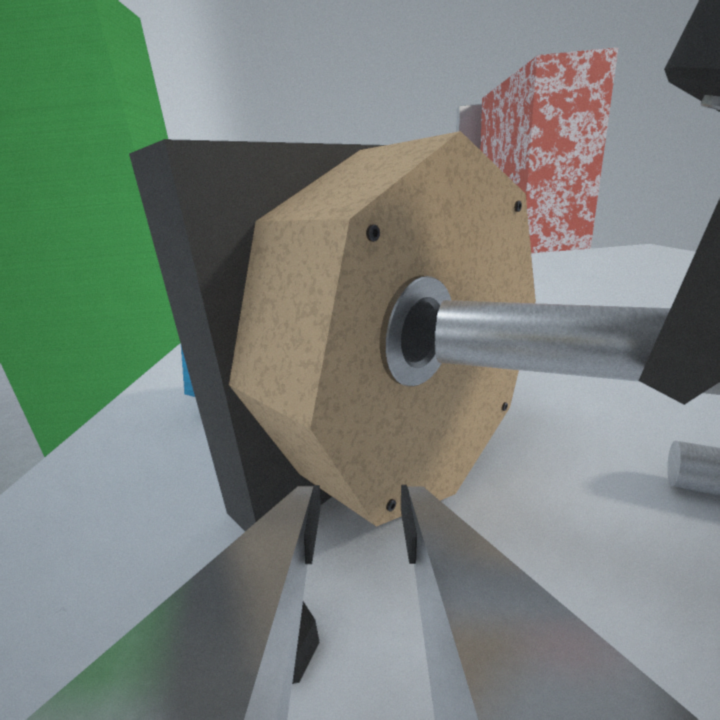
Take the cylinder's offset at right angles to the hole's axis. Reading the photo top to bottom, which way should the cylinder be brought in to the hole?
Toward the bottom
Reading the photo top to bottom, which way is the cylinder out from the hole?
Toward the top
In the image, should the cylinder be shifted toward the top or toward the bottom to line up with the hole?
Toward the bottom
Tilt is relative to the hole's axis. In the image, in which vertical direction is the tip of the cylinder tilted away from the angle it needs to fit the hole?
Down
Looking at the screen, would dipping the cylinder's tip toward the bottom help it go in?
No
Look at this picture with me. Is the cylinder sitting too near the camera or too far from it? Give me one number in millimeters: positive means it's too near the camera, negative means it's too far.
-0.9 mm
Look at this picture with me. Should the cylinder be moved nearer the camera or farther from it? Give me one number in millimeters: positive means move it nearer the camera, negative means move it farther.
+0.9 mm
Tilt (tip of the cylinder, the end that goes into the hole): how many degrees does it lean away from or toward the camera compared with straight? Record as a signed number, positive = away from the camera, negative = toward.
-21°
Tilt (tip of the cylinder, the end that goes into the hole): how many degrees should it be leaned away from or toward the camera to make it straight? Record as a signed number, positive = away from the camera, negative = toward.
21°
